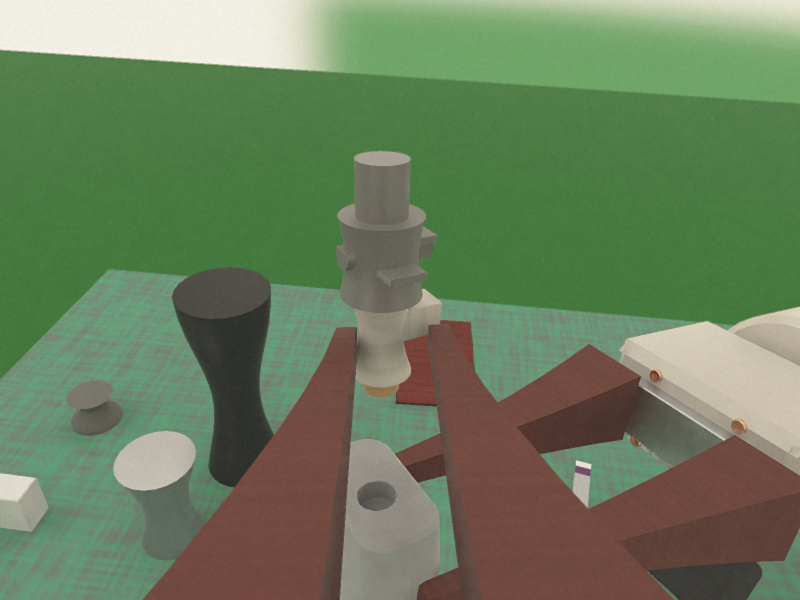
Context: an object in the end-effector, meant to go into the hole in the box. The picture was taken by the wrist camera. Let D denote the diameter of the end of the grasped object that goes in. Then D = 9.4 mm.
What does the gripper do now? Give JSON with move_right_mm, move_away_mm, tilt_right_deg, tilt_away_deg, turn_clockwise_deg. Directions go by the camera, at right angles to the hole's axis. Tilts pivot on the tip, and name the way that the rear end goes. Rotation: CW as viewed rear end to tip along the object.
{"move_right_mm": -2.3, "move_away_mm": -18.3, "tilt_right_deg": -2, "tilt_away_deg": 0, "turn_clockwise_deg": 0}
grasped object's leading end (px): (380,387)
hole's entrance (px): (376,495)
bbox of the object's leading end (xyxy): [363, 377, 397, 397]
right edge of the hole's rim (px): (396,493)
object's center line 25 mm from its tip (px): (381,302)
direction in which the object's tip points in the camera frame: [-0.02, 0.89, 0.46]
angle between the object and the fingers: 84 degrees
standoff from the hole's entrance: 19.2 mm
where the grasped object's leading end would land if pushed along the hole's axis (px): (383,445)
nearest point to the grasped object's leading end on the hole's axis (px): (373,434)
